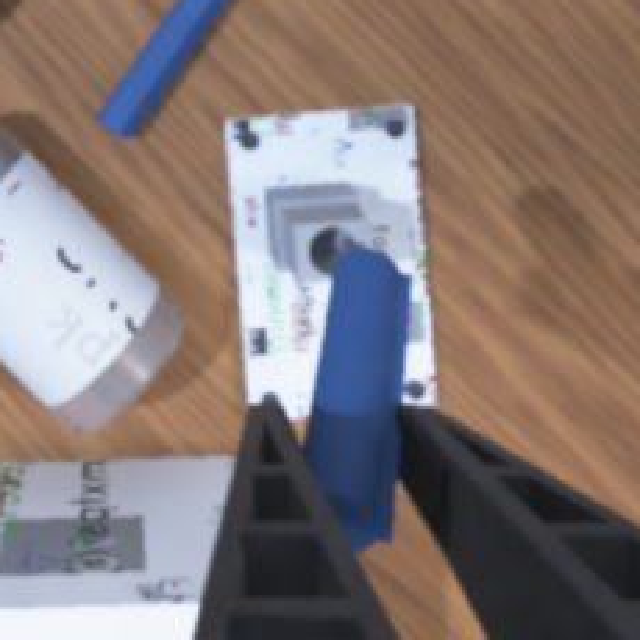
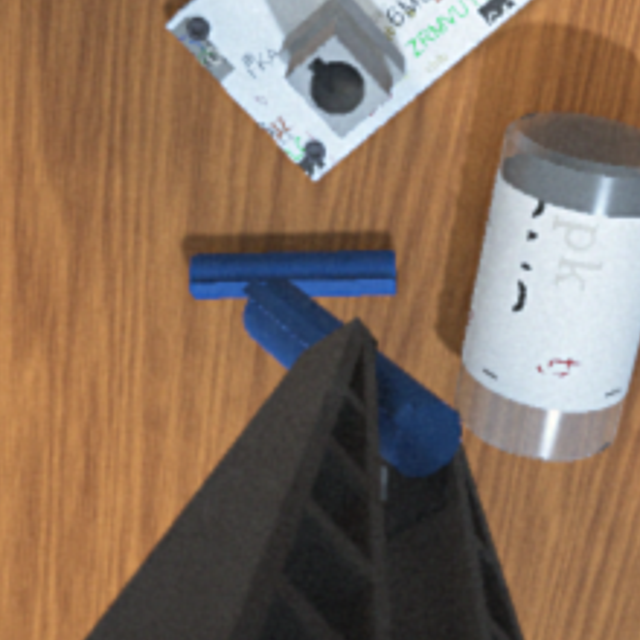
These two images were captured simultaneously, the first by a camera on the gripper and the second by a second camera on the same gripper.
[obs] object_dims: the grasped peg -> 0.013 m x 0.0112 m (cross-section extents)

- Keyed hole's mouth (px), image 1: [333, 251]
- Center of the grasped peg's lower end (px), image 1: [367, 272]
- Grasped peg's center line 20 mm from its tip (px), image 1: [355, 358]
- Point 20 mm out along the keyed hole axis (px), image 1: [352, 276]
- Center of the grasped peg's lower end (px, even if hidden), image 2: [272, 310]
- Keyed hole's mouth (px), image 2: [337, 88]
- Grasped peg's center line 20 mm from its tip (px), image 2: [328, 357]
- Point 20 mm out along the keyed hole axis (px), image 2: [332, 116]
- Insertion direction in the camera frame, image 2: [0.00, -0.41, 0.91]
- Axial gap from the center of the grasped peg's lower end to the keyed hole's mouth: 72.0 mm
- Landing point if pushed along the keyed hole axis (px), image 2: [305, 166]
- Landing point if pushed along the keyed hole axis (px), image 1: [293, 184]
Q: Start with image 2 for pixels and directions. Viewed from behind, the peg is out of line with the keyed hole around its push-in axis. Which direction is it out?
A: Clockwise
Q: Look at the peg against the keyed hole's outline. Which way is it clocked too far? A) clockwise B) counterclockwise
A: A
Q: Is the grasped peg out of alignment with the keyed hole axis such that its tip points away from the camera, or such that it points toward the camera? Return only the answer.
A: Away
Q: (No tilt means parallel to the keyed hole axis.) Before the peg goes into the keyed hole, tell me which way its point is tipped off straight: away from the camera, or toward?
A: Away
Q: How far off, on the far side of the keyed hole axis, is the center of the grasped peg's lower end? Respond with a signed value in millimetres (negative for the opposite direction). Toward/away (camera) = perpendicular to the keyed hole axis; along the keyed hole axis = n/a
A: +18.2
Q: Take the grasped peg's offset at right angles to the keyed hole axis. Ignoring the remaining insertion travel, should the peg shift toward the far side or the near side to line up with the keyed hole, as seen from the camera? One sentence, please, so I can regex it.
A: It should shift toward the near side.
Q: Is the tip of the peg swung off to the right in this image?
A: No.
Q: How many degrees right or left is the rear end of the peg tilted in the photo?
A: 30° right.
